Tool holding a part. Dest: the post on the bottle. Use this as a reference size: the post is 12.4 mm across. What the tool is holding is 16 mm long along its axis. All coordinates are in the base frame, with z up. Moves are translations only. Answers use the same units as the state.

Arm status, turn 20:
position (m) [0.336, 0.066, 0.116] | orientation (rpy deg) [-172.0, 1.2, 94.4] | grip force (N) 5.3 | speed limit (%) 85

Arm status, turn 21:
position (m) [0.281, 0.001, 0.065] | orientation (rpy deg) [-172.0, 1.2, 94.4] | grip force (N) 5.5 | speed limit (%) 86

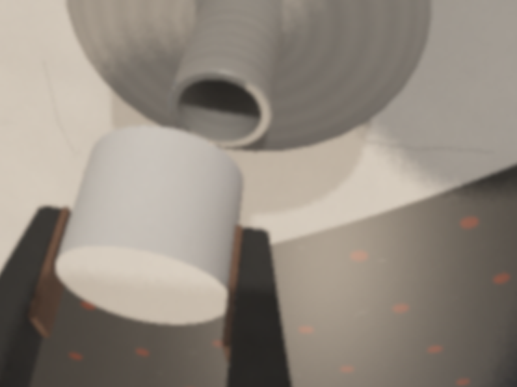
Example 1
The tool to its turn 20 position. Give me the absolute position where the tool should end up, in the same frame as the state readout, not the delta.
[0.336, 0.066, 0.116]
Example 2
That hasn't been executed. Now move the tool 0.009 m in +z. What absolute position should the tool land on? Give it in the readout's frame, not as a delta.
[0.281, 0.001, 0.074]
